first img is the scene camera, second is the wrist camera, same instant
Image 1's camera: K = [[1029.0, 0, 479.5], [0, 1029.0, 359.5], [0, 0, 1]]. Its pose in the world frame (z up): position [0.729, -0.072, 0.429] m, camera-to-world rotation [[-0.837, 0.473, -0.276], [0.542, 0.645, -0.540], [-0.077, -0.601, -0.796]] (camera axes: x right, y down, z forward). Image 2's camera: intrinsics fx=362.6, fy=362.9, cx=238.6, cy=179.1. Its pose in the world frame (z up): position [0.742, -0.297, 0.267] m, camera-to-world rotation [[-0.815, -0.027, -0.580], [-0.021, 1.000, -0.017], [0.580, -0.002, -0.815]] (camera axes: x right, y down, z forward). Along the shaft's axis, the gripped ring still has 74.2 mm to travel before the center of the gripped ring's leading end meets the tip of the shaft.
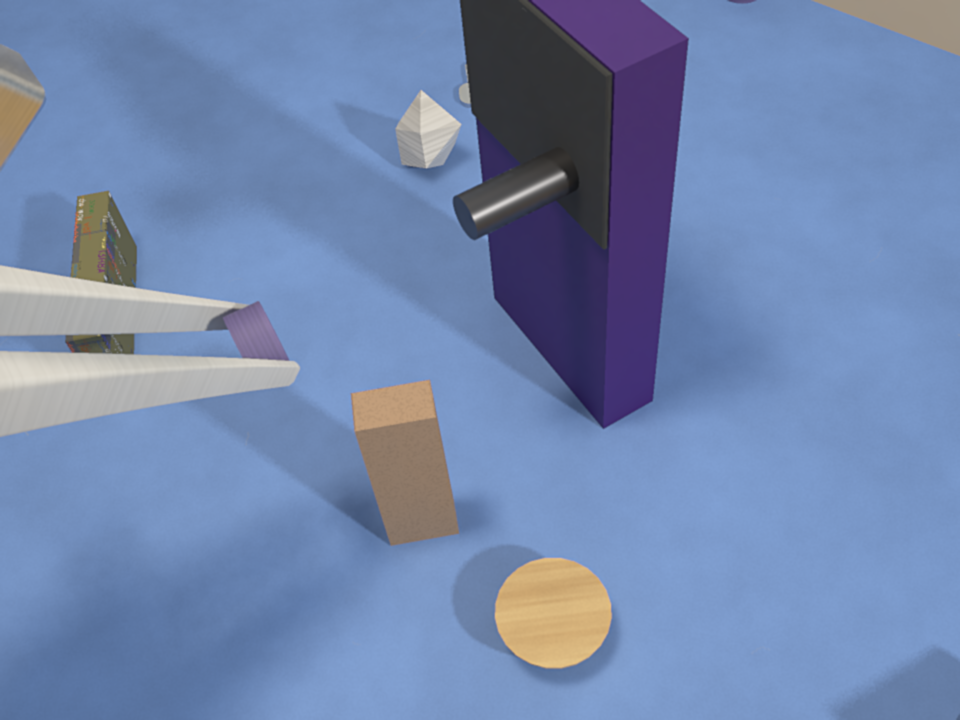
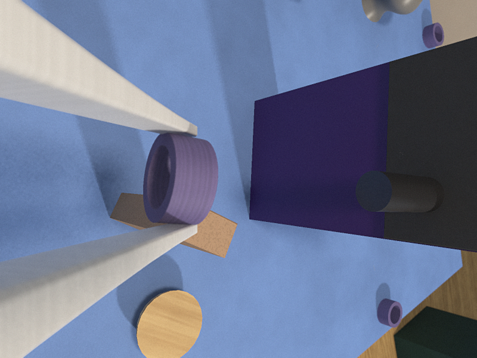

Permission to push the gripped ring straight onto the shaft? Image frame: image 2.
No. Tilt the gripped ring's rear end 3° toward the bottom of the picture and 3° nearer to the camera, pivoting on its leading end. Shift the gripped ring 1 mm toward the top of the picture and 12 mm nearer to the camera. Then guide it straight on.
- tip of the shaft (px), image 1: (464, 218)
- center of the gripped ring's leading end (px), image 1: (277, 336)
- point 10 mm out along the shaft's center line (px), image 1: (439, 230)
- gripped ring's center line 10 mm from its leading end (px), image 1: (249, 350)
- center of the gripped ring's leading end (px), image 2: (197, 182)
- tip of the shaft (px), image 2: (372, 191)
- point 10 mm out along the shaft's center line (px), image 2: (357, 190)
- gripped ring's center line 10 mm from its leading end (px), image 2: (167, 178)
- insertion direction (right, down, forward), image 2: [0.81, 0.06, 0.58]
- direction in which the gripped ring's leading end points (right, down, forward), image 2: [0.84, 0.12, 0.53]
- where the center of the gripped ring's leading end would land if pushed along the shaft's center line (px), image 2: (349, 191)
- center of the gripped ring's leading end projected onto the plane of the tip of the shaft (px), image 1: (468, 242)

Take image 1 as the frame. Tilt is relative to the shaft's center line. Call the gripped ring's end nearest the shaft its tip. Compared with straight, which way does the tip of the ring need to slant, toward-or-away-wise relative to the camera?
Away from the camera

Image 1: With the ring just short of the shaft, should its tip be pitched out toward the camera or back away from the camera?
Back away from the camera

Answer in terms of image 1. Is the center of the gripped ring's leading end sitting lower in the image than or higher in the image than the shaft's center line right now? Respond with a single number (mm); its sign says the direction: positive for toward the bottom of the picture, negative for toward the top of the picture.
8

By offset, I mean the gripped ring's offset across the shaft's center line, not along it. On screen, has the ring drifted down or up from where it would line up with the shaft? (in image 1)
Down
